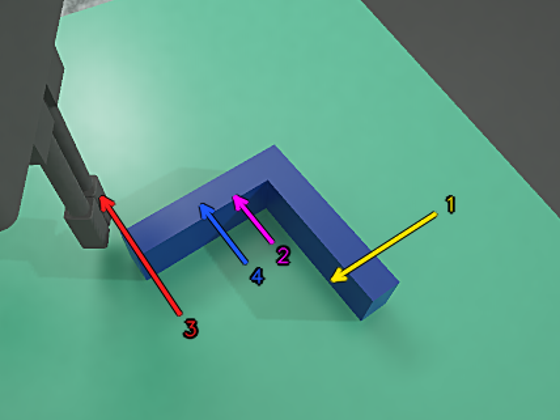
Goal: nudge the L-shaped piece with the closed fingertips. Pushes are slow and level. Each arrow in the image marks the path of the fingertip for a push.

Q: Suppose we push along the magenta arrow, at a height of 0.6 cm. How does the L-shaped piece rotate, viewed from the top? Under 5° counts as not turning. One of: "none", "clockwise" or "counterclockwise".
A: none

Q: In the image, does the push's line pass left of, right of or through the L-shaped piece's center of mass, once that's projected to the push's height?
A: Through it

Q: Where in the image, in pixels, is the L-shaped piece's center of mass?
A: [263, 225]

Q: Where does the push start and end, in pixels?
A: From [271, 242] to [235, 197]
